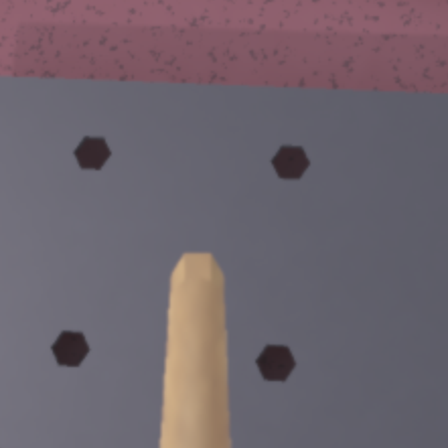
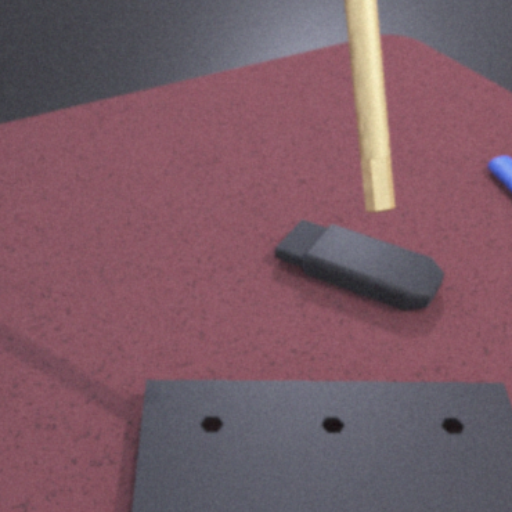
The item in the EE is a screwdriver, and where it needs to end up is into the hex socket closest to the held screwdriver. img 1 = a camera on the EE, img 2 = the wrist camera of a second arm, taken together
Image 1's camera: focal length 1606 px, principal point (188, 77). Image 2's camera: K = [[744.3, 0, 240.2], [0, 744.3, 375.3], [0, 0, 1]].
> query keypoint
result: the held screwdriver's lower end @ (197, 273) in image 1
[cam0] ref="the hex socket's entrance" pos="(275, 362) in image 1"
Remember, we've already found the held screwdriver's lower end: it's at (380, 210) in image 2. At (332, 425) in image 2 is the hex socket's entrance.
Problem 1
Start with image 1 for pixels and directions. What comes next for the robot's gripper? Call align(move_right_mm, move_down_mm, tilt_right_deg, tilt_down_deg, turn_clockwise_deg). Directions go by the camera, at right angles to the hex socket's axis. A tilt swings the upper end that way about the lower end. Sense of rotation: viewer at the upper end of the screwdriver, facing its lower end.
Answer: align(1.9, 0.2, -7, -30, 2)
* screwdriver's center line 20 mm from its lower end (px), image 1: (196, 338)
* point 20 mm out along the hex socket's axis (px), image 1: (260, 340)
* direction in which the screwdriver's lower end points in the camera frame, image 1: [0.01, -0.19, 0.98]
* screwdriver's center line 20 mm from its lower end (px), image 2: (370, 102)
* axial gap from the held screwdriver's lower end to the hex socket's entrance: 64.8 mm
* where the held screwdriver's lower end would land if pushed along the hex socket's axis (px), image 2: (340, 425)
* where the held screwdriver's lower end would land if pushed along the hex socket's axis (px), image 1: (262, 361)

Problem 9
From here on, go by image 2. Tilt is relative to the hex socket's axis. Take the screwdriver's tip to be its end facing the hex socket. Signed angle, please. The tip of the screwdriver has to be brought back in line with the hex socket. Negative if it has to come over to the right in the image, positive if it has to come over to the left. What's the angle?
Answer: 16°

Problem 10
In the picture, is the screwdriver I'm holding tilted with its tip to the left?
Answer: No

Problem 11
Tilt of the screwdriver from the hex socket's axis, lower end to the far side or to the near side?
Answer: near side

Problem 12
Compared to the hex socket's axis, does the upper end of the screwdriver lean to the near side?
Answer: no
